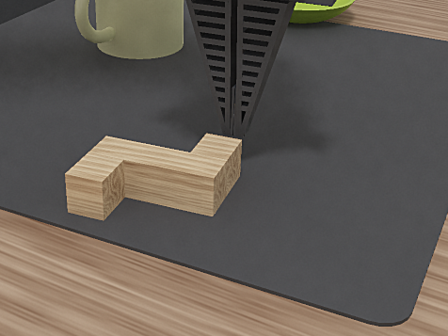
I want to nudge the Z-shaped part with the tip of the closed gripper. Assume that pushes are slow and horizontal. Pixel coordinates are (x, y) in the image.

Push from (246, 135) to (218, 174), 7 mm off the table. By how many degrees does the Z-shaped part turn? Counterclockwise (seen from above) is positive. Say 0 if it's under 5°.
-13
